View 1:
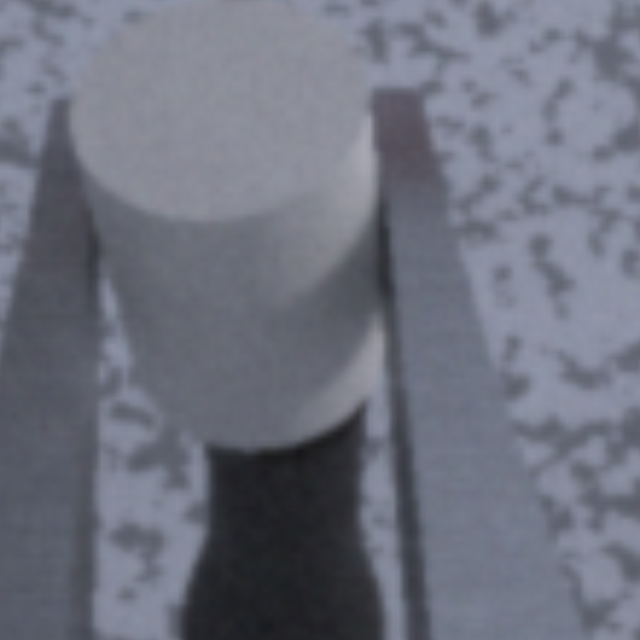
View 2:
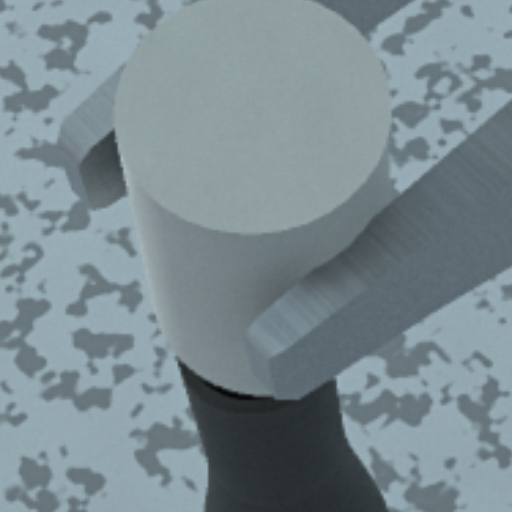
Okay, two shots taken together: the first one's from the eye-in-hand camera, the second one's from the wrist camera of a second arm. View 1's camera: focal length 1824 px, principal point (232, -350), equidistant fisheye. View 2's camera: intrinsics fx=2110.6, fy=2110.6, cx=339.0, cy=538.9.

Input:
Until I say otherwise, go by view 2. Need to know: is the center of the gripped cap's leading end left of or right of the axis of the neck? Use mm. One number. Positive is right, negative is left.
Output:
2
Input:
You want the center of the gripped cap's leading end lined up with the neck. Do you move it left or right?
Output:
Left
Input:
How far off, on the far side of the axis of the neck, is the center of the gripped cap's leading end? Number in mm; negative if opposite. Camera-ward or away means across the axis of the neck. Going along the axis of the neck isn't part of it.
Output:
-1
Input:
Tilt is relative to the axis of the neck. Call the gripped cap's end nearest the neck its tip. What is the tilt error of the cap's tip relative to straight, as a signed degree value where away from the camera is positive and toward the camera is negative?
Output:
+4°
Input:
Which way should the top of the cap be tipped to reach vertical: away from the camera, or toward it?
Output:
away
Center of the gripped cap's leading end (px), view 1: (260, 343)
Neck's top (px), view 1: (285, 393)
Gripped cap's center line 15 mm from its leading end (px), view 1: (237, 214)
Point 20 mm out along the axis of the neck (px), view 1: (286, 233)
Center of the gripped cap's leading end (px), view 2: (270, 288)
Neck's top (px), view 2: (252, 343)
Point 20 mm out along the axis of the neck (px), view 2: (221, 210)
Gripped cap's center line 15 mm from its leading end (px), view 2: (260, 192)
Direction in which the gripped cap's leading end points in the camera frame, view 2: [0.01, 0.33, 0.94]
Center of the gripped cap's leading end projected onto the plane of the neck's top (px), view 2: (282, 346)
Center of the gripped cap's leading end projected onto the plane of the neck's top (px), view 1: (260, 412)
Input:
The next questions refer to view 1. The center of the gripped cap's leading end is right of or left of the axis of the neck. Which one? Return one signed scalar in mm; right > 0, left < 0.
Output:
-2
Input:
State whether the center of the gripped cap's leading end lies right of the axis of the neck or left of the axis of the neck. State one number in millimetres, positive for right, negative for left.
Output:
-2
